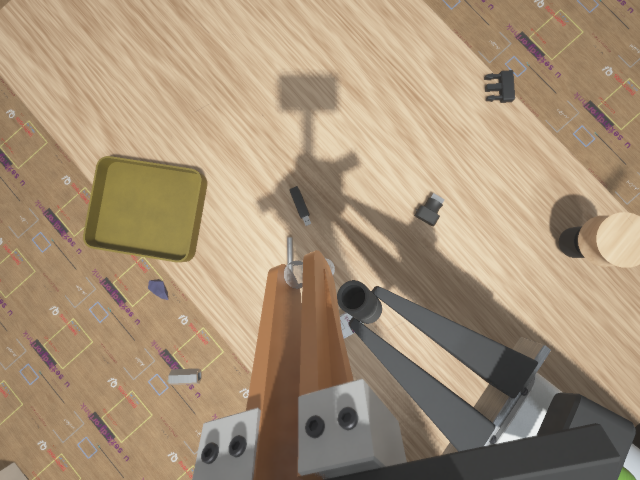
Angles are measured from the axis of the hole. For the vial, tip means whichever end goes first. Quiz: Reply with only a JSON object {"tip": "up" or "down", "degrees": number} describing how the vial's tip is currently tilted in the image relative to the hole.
{"tip": "up", "degrees": 21.4}
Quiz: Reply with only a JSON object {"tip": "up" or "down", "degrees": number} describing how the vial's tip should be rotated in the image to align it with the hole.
{"tip": "down", "degrees": 21.4}
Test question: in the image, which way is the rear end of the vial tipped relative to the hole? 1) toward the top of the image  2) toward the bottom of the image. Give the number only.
2
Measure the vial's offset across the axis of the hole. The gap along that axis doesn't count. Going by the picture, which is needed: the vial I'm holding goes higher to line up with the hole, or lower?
lower
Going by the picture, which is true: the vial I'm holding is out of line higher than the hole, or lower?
higher
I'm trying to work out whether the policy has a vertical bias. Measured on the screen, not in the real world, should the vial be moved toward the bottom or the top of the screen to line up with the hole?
Bottom
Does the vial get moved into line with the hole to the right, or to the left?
right
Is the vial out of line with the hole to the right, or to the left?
left
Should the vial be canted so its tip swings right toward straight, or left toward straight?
Right
